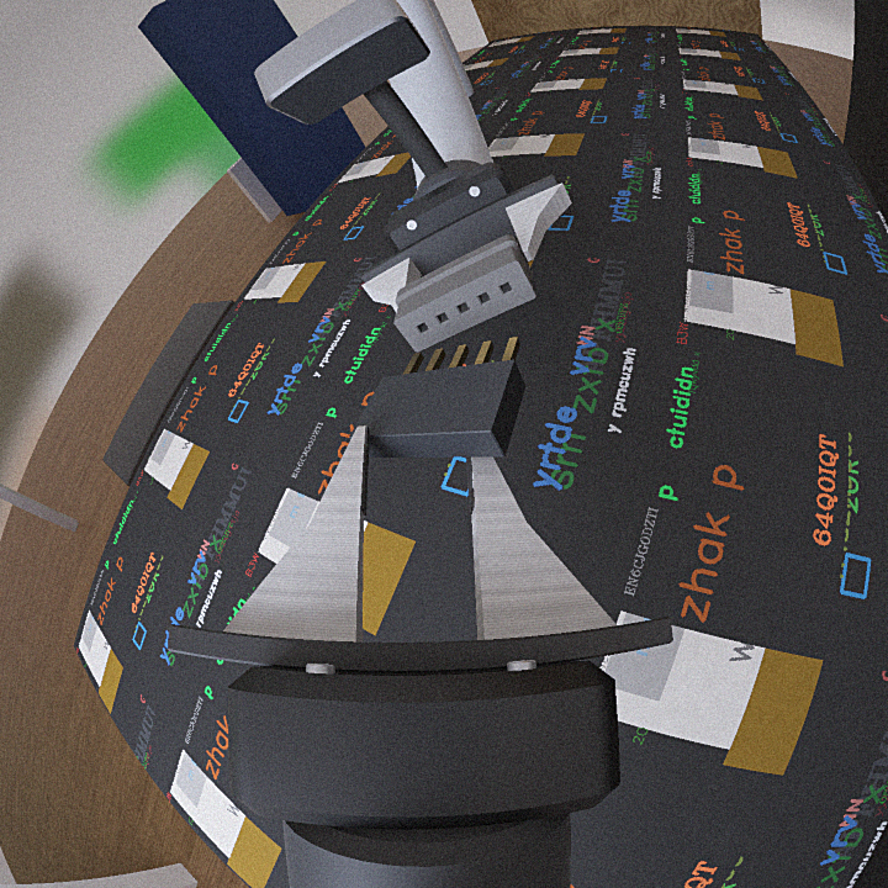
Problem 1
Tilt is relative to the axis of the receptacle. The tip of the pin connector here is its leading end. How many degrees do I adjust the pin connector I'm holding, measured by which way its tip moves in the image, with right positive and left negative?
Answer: -17°
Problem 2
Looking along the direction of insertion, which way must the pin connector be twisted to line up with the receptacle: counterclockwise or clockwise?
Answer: counterclockwise
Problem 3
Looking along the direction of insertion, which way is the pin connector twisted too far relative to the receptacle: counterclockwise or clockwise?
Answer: clockwise
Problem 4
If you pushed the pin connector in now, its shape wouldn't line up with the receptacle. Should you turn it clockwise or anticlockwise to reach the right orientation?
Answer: Turn it anticlockwise.
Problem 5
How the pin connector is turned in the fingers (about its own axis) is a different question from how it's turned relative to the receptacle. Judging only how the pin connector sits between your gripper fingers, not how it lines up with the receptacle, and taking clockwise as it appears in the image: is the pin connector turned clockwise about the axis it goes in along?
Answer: No
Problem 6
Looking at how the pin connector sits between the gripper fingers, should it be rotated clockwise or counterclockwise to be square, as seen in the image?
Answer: Clockwise
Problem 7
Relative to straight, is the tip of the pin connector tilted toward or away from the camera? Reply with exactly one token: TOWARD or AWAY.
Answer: TOWARD
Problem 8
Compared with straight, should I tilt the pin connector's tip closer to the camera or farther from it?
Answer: Farther from the camera.
